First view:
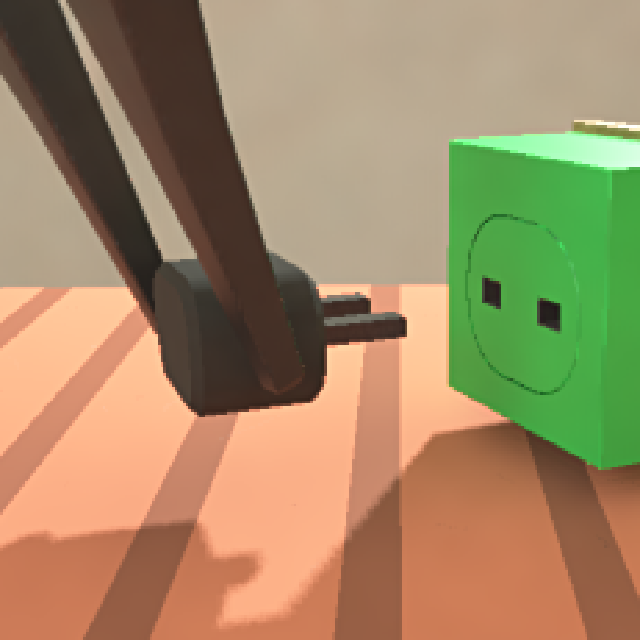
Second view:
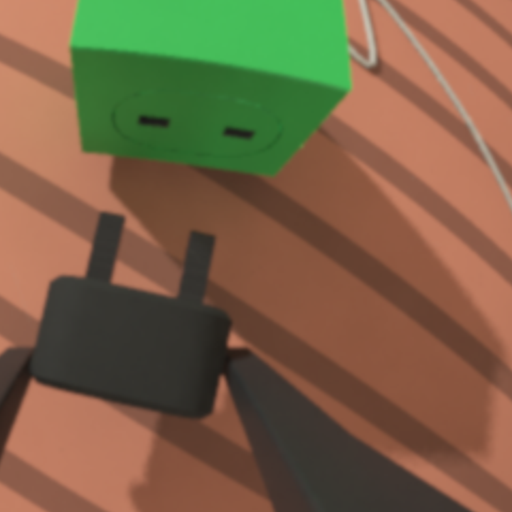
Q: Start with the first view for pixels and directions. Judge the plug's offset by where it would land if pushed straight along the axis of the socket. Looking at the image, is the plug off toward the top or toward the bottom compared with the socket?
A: It's off toward the top of the image.
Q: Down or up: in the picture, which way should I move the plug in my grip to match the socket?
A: down
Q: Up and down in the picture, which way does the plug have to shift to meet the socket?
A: Down
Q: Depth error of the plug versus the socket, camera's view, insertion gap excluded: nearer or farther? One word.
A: farther
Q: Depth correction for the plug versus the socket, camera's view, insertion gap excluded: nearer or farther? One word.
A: nearer
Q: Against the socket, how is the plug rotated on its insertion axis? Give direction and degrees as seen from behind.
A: Anticlockwise 2°
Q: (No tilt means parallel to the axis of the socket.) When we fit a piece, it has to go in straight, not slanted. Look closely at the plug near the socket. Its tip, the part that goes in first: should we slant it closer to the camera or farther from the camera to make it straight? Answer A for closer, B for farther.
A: B
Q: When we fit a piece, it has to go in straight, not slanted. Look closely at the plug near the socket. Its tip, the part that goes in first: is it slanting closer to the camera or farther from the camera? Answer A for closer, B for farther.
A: A
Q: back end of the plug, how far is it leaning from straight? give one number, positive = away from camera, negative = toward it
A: +7°
